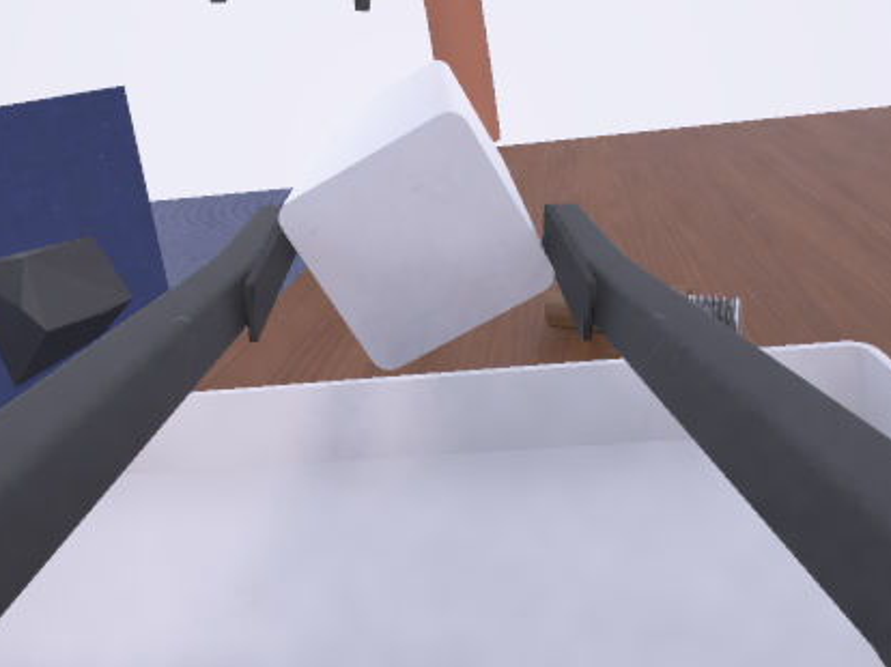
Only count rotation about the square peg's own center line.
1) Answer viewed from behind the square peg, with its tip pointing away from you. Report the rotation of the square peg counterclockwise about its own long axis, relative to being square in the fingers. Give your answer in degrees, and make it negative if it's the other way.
30
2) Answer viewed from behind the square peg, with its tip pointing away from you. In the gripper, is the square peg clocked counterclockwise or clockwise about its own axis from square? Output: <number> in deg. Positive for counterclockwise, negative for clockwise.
30
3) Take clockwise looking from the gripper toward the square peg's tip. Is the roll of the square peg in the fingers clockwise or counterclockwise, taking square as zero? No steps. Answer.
Counterclockwise
